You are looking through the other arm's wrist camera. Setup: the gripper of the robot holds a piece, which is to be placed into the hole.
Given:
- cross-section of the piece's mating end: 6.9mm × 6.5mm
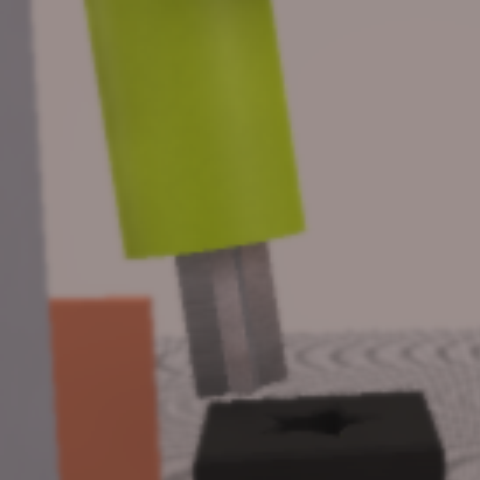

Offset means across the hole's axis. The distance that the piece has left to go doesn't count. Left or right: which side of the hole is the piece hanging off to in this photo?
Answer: left

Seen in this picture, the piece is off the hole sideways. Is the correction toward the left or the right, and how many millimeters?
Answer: Toward the right, 5 mm

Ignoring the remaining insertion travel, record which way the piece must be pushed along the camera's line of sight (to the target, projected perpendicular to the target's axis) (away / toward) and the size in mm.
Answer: Toward, 8 mm

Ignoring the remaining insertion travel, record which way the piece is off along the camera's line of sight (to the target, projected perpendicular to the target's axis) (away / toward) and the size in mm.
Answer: Away, 8 mm

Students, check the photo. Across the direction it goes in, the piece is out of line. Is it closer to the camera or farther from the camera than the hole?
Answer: Farther

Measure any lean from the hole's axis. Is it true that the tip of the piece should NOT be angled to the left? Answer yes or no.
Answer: no
